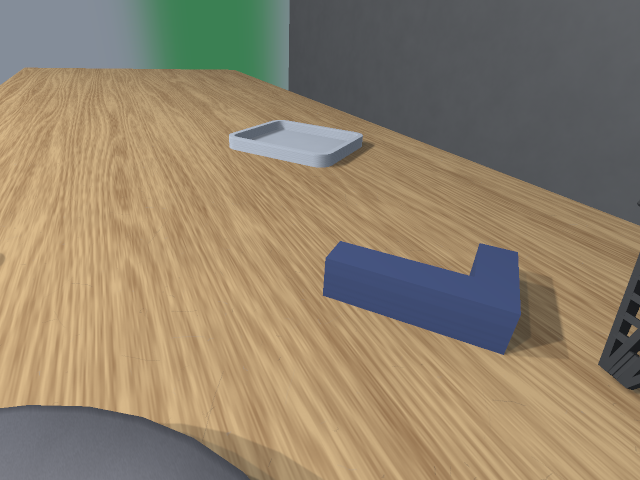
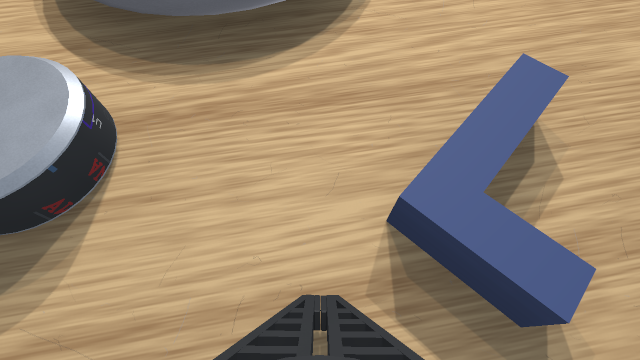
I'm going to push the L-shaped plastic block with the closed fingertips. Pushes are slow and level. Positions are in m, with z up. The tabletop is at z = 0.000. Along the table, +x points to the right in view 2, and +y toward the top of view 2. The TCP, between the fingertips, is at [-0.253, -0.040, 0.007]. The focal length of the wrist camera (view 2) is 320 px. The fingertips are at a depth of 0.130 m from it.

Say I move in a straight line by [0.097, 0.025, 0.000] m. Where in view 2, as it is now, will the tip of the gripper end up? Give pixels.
[538, 243]

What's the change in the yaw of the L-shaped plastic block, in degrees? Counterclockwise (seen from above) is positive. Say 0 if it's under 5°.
34
